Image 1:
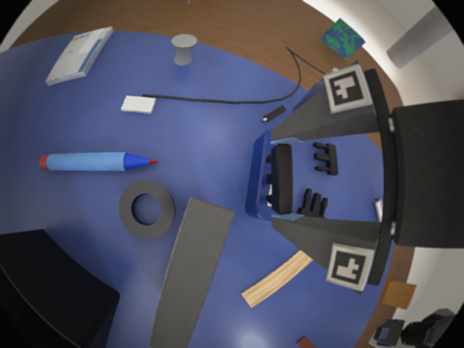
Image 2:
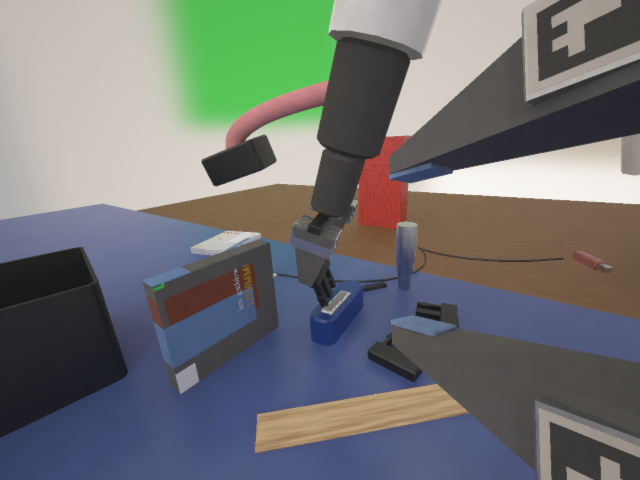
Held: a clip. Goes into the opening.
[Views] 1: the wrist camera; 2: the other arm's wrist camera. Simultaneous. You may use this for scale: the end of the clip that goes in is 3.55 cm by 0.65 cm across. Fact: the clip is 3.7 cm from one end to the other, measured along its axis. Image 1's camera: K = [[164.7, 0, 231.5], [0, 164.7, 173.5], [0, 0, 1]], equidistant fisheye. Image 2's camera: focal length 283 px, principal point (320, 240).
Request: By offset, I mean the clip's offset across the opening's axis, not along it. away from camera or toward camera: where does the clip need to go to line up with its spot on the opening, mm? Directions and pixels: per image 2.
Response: toward camera, 4.2 mm

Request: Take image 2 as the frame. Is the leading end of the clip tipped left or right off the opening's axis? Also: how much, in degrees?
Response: Right, 17 deg

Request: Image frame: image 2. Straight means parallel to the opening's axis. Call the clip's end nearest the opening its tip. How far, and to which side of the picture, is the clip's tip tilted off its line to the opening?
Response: 17° to the right

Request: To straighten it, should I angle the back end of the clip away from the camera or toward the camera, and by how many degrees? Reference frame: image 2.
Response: Away from the camera, 3 degrees

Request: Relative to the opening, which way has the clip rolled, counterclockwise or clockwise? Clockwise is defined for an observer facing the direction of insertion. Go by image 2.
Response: Counterclockwise

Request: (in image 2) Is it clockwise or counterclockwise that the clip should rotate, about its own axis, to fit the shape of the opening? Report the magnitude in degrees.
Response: Clockwise, 12 deg

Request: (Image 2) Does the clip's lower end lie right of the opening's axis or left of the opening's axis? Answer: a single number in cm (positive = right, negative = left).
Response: -0.67

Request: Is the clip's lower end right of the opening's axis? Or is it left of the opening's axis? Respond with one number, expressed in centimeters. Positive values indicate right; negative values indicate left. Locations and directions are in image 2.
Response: -0.67
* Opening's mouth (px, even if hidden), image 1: (276, 182)
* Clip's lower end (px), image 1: (270, 179)
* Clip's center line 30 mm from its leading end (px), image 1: (282, 179)
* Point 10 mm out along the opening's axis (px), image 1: (283, 180)
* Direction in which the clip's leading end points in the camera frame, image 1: [0.00, 0.03, 1.00]
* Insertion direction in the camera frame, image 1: [-0.27, 0.16, 0.95]
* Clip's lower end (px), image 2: (329, 295)
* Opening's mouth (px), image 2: (336, 300)
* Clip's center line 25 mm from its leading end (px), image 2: (319, 273)
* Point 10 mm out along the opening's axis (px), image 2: (336, 291)
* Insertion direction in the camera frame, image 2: [0.04, 0.95, 0.32]
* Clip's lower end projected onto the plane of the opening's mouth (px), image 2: (329, 298)
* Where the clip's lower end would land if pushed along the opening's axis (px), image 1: (268, 179)
